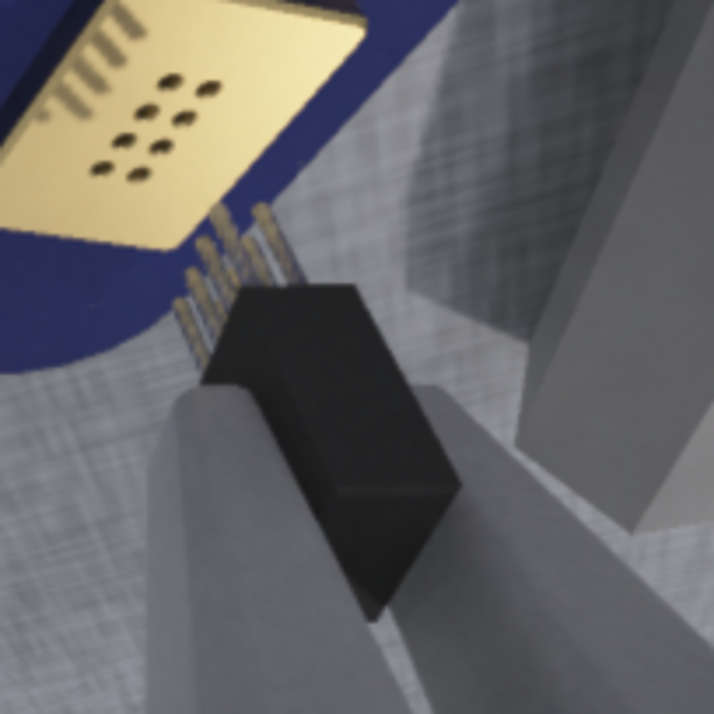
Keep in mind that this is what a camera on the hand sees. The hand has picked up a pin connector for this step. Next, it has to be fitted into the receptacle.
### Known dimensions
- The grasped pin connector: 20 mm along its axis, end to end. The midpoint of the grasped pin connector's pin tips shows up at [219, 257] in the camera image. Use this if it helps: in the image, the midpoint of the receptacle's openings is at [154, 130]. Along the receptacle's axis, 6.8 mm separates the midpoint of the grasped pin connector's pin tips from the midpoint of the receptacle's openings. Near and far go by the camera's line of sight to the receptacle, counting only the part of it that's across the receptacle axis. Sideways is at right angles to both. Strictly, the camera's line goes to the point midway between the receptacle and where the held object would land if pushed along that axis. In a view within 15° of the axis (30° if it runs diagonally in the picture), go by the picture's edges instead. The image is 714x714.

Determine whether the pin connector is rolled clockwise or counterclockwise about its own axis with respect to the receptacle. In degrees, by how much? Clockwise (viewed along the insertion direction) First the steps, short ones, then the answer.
Across its tip, its midline runs from [190, 257] to [248, 257]
Matched to the receptacle, that would run from [193, 252] to [245, 262]
So it's rolled about 14° counterclockwise
So: counterclockwise, 14 deg
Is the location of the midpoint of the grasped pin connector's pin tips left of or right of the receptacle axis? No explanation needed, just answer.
right
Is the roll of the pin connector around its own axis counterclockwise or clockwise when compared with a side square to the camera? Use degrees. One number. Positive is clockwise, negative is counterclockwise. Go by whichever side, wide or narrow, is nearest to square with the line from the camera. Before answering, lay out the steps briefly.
Across its tip, its midline runs from [190, 257] to [248, 257]
Square to the camera, that would run from [190, 269] to [248, 246]
So it's rolled about 32° clockwise
So: 32
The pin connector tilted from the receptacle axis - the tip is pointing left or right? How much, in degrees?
left, 2 deg
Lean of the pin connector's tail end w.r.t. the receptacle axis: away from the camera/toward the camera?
toward
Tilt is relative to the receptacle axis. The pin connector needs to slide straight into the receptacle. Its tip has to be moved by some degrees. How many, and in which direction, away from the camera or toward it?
8 degrees, toward the camera.
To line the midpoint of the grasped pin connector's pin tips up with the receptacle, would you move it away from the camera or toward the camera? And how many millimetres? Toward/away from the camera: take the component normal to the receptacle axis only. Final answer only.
toward, 4.4 mm
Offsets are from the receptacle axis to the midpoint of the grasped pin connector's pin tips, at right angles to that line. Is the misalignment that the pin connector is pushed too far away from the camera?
Yes
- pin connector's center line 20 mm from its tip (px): [356, 555]
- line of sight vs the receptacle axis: 53 deg
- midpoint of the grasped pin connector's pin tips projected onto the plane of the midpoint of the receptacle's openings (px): [182, 167]
